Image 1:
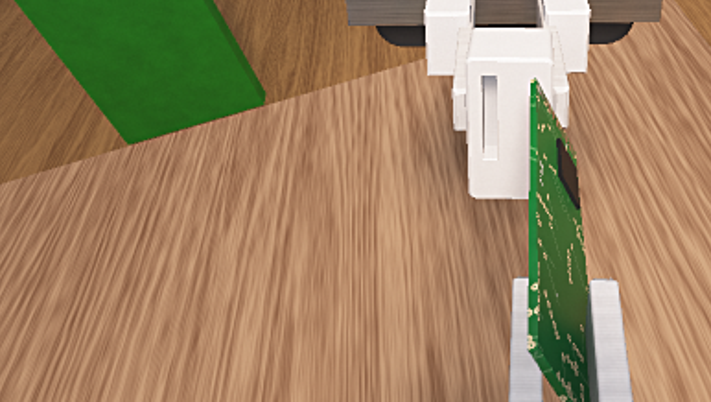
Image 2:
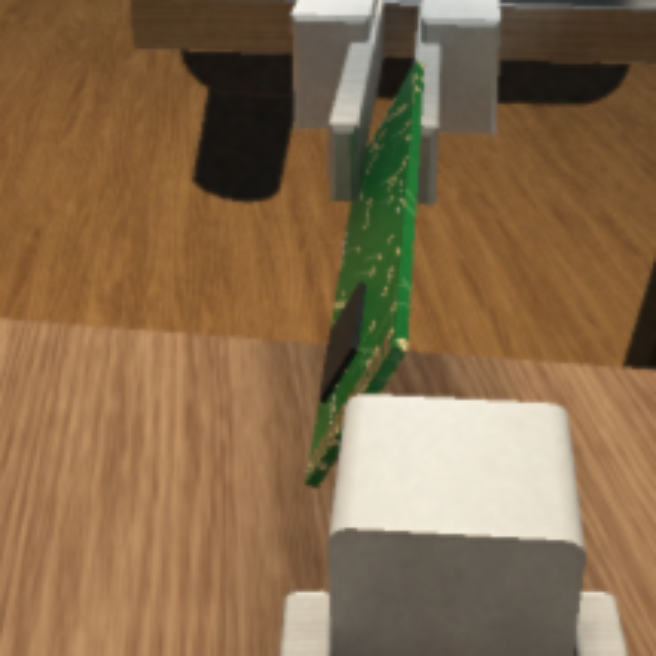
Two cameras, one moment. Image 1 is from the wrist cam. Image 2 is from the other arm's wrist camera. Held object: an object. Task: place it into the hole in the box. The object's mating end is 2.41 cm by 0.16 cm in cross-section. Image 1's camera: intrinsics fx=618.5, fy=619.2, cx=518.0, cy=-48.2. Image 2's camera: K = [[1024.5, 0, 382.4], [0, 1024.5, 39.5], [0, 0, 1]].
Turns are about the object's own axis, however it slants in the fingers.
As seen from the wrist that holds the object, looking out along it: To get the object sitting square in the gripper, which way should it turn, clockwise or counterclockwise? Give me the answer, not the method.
Clockwise
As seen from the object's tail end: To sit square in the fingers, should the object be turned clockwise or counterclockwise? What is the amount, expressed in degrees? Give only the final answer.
Clockwise, 25°
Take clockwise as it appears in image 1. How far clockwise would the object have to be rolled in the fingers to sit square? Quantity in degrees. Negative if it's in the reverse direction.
25
